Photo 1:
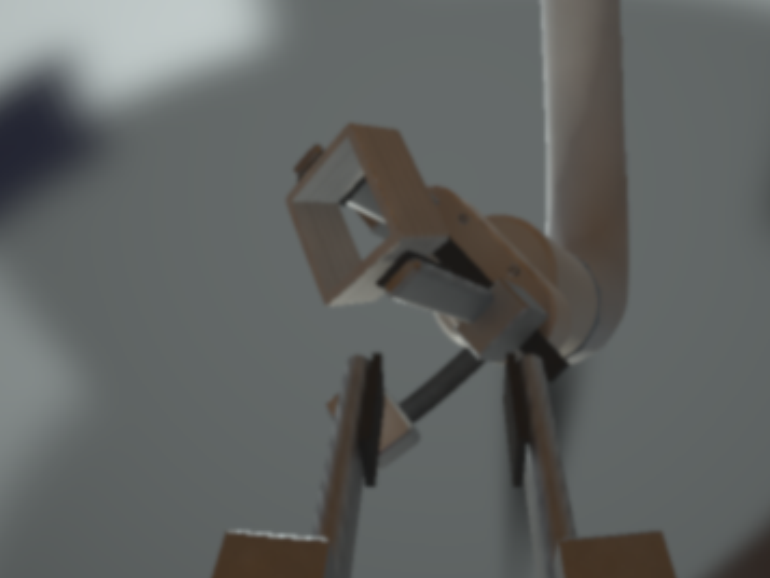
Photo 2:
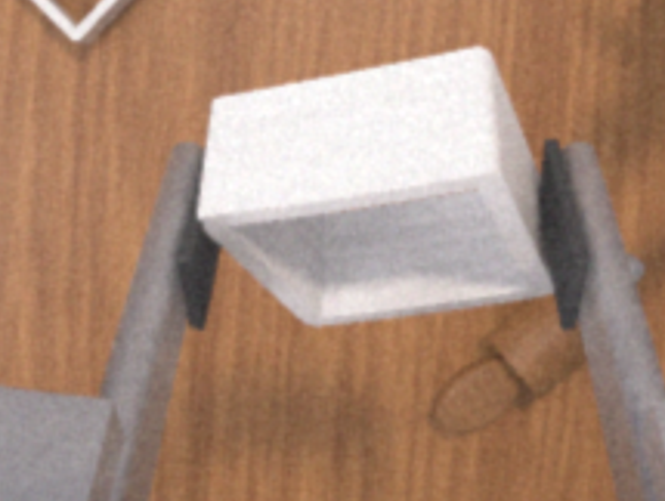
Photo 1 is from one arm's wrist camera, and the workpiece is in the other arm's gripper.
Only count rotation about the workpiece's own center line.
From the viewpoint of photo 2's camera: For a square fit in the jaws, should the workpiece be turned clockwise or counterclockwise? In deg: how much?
clockwise, 18°
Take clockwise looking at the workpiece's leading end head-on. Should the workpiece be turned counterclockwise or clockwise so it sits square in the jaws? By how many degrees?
counterclockwise, 18°
